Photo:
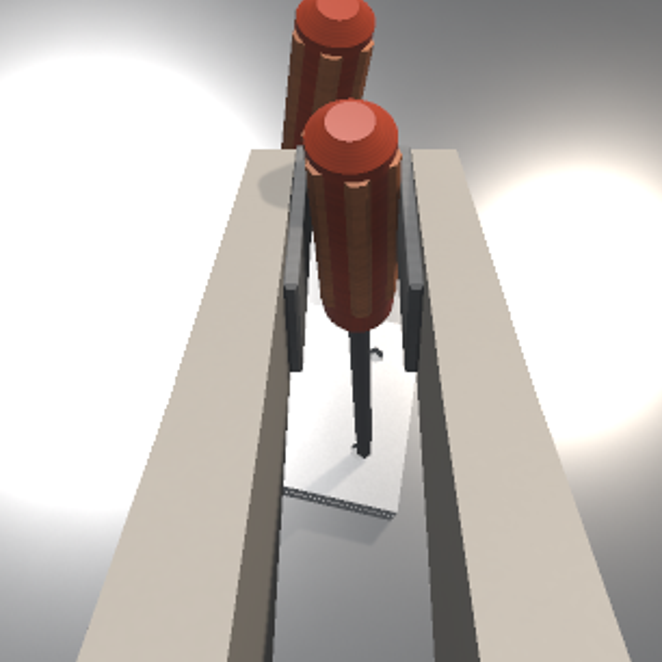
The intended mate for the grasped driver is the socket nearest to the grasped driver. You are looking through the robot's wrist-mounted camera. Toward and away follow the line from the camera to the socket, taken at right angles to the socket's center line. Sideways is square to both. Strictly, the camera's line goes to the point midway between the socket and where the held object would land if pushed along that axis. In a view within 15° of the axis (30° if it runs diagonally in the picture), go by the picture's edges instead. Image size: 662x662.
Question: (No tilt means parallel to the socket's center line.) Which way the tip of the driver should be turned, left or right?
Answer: It should be turned to the left.

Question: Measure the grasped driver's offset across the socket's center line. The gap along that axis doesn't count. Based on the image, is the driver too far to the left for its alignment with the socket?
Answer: No
